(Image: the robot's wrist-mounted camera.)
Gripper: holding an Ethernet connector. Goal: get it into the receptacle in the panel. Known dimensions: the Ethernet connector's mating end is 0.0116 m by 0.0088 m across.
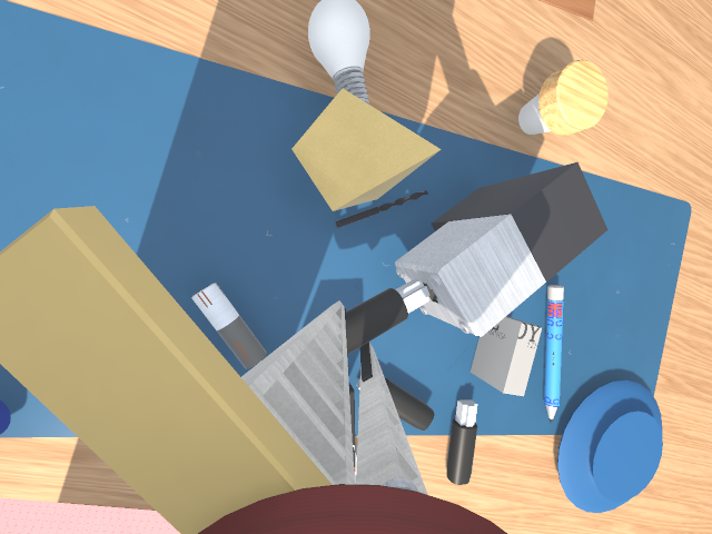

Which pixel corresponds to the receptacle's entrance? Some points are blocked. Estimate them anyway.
[429, 292]
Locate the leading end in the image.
[422, 289]
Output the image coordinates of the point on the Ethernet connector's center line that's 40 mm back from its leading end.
[354, 328]
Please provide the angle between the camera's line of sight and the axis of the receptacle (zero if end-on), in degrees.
72 degrees
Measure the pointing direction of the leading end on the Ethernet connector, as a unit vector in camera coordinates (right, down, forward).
[0.85, -0.42, 0.33]
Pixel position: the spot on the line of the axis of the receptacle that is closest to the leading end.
[425, 295]
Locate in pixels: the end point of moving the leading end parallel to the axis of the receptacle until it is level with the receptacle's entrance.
[426, 286]
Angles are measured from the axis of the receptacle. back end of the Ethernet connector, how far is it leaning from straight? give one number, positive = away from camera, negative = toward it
-12°
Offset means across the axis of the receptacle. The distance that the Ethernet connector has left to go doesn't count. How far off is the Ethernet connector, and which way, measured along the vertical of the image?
3.5 mm toward the top
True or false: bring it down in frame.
True
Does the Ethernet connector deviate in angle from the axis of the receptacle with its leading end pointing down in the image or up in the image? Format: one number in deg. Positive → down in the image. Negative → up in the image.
+7
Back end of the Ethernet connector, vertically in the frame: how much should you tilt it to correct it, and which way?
7°, down
